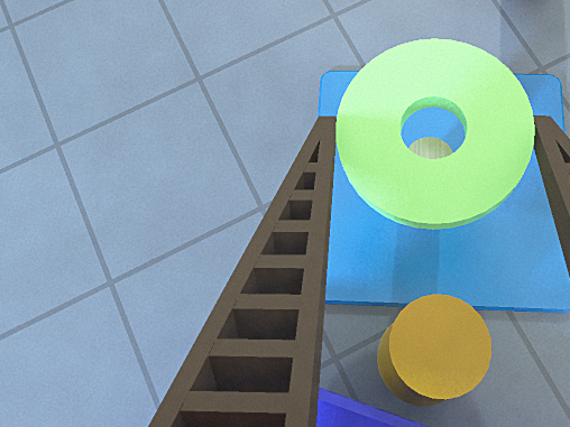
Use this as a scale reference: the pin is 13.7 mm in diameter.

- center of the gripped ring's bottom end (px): (432, 136)
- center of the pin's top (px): (429, 160)
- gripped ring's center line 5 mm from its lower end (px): (433, 129)
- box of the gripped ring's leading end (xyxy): [339, 51, 529, 228]
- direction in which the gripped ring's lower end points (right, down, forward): [0.12, 0.28, 0.95]
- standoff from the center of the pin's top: 17.2 mm
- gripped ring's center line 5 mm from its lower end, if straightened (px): (434, 129)
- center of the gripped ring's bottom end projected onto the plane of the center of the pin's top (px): (427, 160)
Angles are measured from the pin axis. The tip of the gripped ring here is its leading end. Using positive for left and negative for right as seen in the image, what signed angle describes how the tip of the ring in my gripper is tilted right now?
-3°
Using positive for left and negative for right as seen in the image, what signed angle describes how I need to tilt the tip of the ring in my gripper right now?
3°
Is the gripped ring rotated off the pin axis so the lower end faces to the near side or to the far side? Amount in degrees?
3° to the far side
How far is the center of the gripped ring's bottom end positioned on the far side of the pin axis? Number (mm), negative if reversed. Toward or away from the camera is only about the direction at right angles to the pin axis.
-0.2
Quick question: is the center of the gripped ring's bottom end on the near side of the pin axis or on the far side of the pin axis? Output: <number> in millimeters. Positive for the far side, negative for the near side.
-0.2
